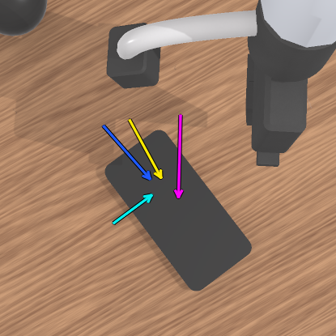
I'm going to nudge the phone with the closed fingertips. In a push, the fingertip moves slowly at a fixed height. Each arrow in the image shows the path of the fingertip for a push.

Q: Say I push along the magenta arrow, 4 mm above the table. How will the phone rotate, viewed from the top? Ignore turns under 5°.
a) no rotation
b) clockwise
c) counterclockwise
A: c
